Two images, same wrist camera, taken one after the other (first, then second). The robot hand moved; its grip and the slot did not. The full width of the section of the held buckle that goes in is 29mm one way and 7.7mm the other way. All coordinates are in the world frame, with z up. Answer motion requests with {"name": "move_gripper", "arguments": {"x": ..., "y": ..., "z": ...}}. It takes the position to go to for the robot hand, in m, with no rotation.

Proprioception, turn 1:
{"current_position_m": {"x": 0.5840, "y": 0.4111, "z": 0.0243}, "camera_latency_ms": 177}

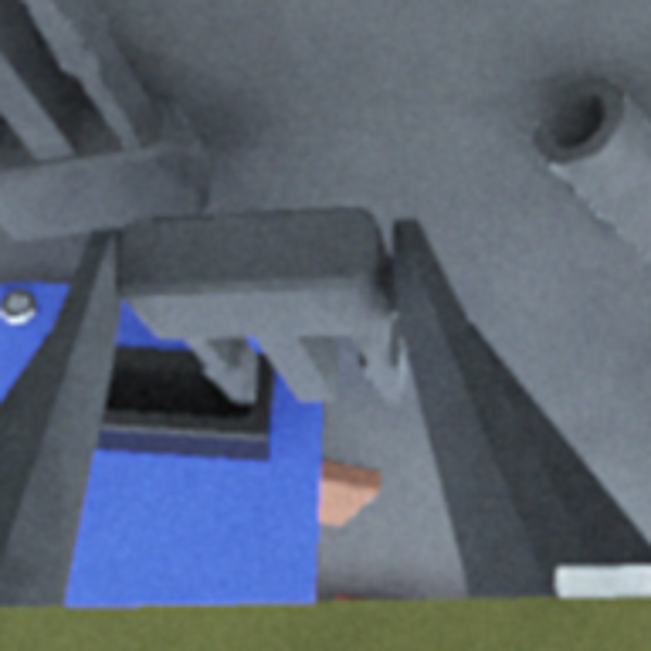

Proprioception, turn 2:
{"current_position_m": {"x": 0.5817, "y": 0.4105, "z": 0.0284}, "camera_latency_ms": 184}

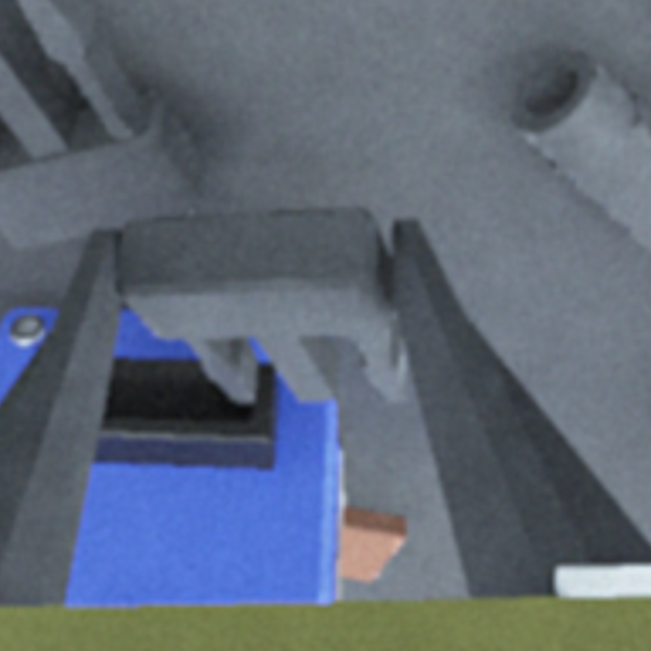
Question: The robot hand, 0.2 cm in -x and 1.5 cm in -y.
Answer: {"name": "move_gripper", "arguments": {"x": 0.5797, "y": 0.3955, "z": 0.0284}}
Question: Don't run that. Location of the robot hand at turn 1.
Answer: {"x": 0.5840, "y": 0.4111, "z": 0.0243}
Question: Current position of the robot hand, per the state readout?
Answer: {"x": 0.5817, "y": 0.4105, "z": 0.0284}
